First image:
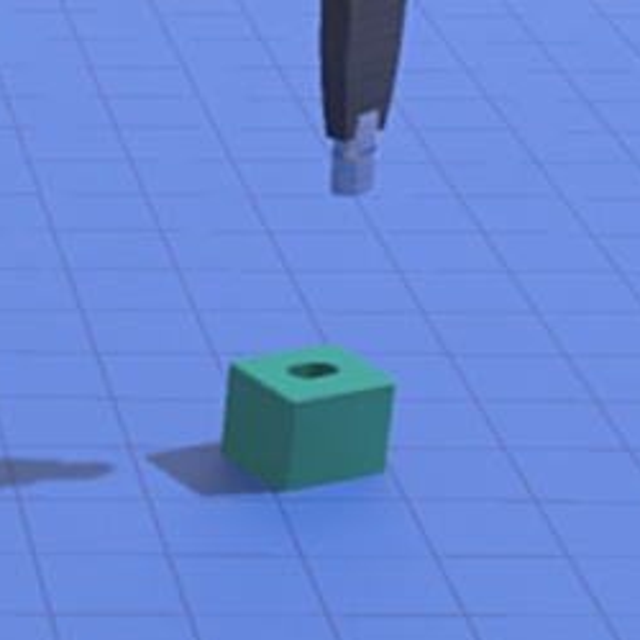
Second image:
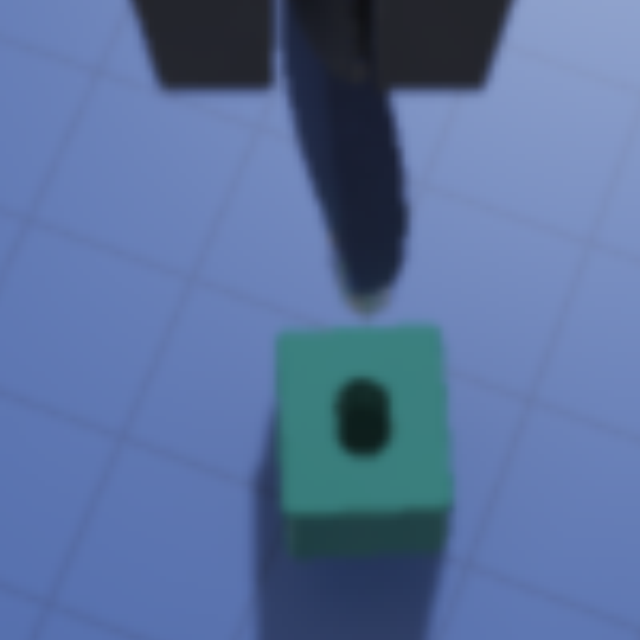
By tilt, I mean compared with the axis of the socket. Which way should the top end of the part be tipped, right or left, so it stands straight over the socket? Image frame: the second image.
It should be tipped right.

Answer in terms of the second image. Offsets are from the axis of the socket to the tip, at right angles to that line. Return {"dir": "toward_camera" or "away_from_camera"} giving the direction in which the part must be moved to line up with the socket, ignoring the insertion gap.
{"dir": "toward_camera"}

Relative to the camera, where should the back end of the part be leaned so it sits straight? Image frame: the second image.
Away from the camera

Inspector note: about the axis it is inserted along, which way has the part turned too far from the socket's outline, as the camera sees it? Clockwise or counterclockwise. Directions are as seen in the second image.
counterclockwise

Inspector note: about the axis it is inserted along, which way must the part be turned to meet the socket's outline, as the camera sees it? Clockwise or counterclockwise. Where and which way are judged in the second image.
clockwise

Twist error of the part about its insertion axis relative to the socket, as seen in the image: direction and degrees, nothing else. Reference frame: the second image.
counterclockwise 17°
